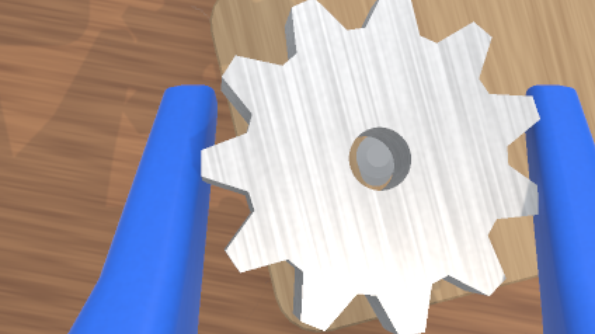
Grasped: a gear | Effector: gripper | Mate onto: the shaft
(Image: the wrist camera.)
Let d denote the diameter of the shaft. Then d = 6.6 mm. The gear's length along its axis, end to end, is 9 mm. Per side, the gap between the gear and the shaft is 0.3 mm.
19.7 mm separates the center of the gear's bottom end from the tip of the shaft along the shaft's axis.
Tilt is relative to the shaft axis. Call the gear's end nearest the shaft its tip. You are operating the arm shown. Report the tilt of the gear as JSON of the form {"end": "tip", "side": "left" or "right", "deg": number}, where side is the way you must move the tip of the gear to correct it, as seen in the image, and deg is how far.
{"end": "tip", "side": "right", "deg": 10.7}
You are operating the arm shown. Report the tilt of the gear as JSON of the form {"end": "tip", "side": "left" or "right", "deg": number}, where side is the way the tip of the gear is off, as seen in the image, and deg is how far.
{"end": "tip", "side": "left", "deg": 10.7}
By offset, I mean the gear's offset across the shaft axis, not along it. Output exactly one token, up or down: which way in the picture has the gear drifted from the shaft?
down
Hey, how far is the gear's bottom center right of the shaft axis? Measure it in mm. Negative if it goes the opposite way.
-1.8
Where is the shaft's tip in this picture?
(378, 155)
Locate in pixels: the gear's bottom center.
(365, 165)
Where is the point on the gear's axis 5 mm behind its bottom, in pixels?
(373, 161)
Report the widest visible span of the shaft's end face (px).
23 px
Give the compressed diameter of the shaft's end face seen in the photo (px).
23 px
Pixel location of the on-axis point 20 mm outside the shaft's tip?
(379, 145)
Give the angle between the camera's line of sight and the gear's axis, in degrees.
11.3°
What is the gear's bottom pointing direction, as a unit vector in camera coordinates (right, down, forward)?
[-0.19, 0.13, 0.97]
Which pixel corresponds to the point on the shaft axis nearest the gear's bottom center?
(379, 145)
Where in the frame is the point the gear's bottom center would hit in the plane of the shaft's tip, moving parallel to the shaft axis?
(366, 171)
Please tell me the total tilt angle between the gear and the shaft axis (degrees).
10.8°
